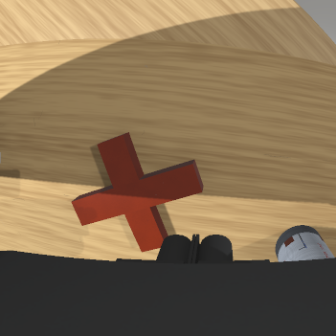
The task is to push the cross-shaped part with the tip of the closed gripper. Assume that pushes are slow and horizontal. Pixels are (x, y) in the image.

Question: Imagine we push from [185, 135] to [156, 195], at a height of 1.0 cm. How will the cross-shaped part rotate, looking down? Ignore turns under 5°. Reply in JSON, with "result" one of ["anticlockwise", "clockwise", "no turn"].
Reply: {"result": "clockwise"}
